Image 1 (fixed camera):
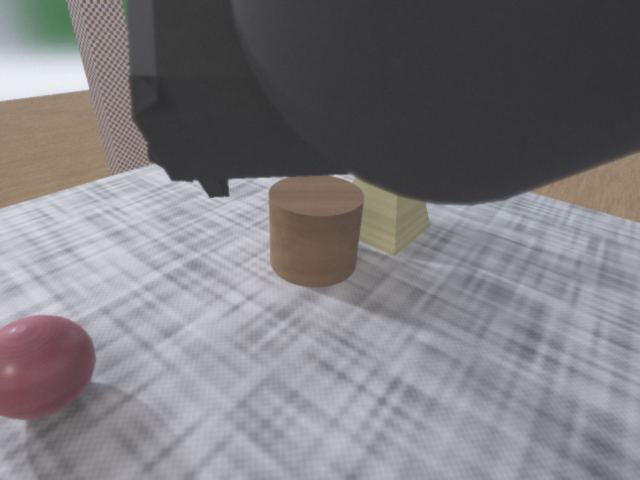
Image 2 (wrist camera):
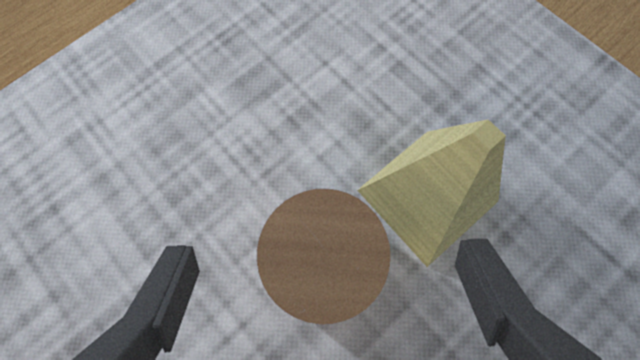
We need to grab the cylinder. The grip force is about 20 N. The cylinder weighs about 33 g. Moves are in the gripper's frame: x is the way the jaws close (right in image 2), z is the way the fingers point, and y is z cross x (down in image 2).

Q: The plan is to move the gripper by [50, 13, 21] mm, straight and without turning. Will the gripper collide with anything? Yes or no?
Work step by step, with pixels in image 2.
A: Path of the gripper's tip: [326, 255] to [461, 237]
Height above the table: 44 mm to 21 mm
After 19 mm, a finger hits the cylinder at [257, 249].
Answer: Yes
